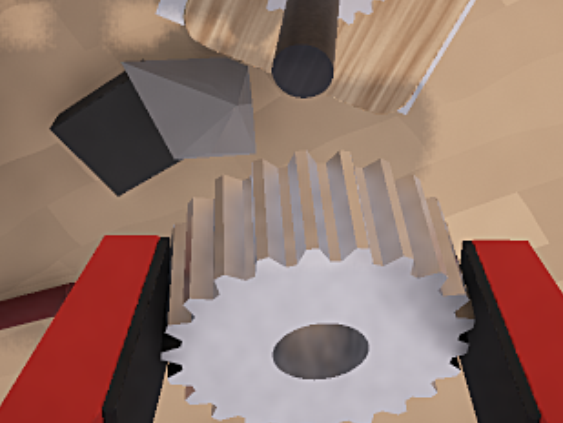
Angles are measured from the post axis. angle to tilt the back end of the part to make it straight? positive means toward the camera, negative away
+5°
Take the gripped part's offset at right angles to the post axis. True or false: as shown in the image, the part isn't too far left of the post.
True
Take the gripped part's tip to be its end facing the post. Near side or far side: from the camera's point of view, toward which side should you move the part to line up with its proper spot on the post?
Near side
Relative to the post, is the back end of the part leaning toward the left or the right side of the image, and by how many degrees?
Toward the right side, 10 degrees
